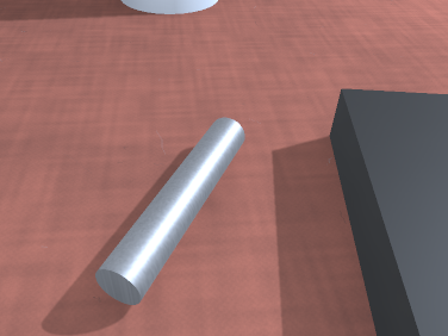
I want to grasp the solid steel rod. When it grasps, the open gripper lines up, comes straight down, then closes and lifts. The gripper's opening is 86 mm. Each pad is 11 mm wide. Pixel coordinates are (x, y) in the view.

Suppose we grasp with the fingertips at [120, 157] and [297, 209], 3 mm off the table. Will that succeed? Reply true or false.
true
